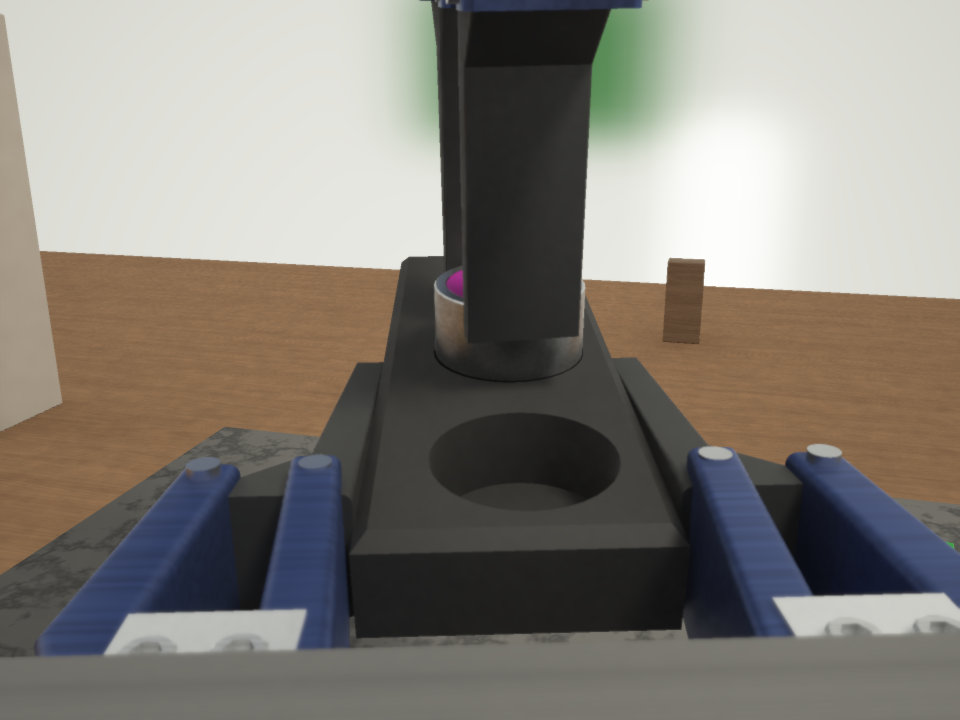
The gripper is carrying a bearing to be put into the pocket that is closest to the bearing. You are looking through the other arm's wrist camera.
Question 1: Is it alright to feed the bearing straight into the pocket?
Yes. It's lined up and straight, so slide it straight in.
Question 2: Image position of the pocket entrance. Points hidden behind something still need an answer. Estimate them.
(508,350)
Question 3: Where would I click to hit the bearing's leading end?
(508,349)
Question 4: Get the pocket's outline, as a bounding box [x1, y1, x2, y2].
[434, 323, 582, 382]
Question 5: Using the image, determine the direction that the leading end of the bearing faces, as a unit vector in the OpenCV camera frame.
[0.00, 0.91, 0.41]
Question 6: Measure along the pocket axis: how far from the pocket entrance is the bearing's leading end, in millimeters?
0.2 mm
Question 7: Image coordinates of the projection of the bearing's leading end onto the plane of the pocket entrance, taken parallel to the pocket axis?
(508,350)
